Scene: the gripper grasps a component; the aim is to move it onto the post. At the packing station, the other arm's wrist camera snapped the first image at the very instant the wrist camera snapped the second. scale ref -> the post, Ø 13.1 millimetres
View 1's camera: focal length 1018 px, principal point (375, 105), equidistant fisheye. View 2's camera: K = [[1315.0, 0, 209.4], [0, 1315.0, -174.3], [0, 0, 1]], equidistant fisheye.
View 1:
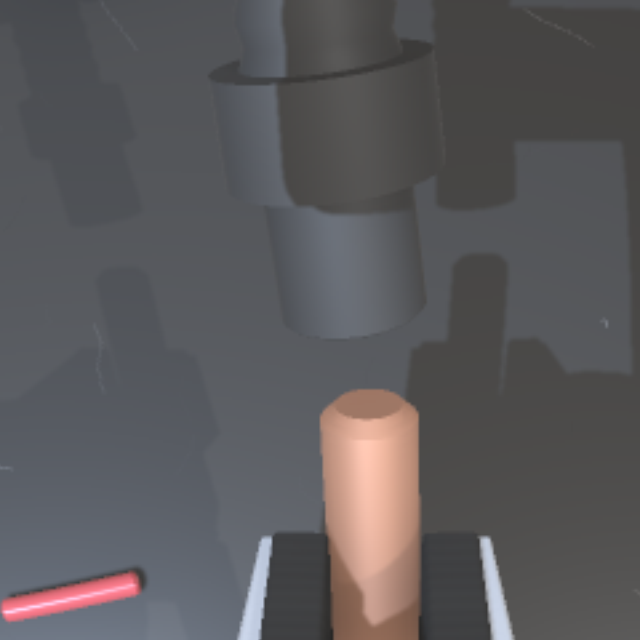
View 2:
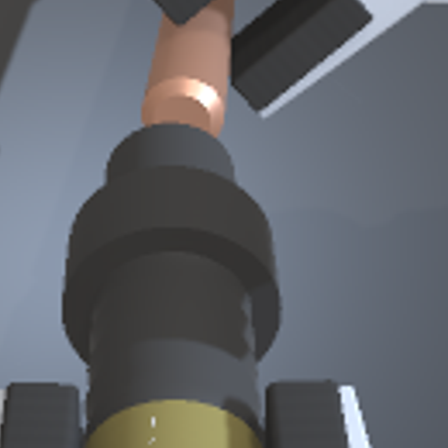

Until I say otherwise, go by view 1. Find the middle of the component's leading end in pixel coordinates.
(354, 308)

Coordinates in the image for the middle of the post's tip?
(368, 403)

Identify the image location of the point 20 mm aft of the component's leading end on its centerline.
(334, 162)

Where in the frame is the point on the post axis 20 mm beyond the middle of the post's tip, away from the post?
(364, 262)

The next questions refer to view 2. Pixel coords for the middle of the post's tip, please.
(181, 121)

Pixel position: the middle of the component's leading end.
(170, 176)

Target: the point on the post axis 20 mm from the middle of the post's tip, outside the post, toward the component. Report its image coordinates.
(171, 185)

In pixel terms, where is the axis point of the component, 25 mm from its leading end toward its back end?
(171, 277)

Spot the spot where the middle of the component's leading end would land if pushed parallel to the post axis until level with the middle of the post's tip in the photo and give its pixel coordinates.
(176, 136)

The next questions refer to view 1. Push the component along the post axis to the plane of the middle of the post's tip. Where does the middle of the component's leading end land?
(357, 395)

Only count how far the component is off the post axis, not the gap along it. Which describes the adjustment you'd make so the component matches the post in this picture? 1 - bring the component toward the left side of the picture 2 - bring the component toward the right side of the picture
2

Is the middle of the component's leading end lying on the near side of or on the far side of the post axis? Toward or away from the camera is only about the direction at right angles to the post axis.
far side

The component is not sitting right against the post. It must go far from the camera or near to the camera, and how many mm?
Near to the camera, by 2.5 mm.

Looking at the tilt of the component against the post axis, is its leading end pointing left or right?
right

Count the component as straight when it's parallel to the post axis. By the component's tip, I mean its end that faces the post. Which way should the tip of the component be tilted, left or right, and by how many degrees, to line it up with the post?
Left, 5 degrees

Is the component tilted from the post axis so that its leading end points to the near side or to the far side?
far side

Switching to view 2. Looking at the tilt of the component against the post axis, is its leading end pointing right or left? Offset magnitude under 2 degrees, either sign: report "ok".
left

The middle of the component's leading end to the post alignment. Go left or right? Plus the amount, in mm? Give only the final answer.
0.4 mm right

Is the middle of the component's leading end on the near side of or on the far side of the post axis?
far side

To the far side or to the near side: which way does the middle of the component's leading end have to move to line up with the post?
near side
